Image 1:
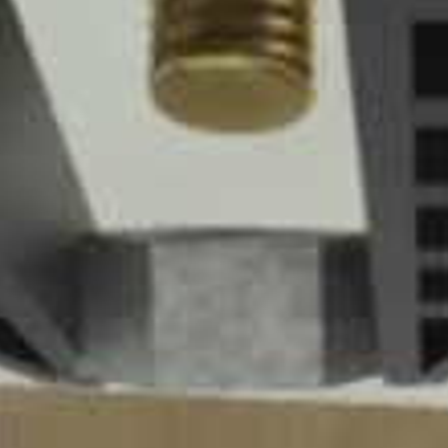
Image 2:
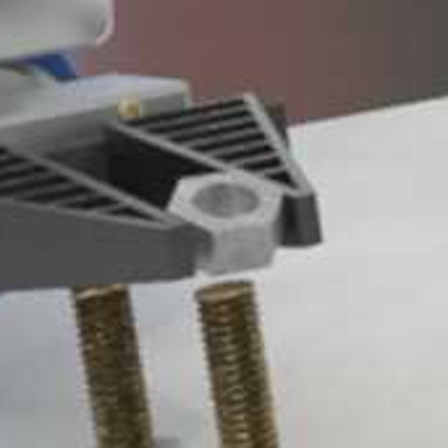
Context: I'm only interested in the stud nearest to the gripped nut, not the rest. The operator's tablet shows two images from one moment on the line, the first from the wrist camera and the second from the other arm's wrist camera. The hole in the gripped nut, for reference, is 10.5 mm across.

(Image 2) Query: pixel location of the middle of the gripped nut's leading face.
[224, 246]
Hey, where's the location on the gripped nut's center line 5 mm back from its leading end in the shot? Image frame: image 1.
[234, 316]
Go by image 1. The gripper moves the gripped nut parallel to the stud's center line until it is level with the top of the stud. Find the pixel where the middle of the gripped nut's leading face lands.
[235, 123]
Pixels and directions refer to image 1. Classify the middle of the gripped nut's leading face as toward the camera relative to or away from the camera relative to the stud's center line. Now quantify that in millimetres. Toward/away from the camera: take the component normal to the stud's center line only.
away, 2.9 mm
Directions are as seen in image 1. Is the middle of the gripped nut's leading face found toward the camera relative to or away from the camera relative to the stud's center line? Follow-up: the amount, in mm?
away, 2.9 mm
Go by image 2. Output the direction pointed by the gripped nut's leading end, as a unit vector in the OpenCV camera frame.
[-0.12, 0.89, 0.45]
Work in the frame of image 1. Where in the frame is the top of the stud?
[231, 101]
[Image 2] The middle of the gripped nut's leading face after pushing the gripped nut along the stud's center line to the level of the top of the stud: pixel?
[231, 289]
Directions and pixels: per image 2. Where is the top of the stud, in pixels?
[224, 286]
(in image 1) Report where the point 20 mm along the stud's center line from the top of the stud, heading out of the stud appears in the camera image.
[222, 430]
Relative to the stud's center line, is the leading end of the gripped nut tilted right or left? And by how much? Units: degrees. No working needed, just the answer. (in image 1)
left, 2 degrees
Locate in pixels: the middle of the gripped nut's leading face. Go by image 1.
[232, 231]
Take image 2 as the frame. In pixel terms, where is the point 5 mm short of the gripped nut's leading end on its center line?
[225, 219]
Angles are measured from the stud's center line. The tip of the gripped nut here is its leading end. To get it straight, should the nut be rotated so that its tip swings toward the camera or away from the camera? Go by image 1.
Away from the camera
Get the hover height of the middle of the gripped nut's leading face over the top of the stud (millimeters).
6.9 mm
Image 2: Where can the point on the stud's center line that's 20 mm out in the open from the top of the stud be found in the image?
[204, 163]
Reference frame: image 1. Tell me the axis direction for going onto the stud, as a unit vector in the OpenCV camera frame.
[0.00, -0.97, 0.23]
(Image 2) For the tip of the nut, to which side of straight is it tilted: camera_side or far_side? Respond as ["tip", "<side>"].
["tip", "far_side"]
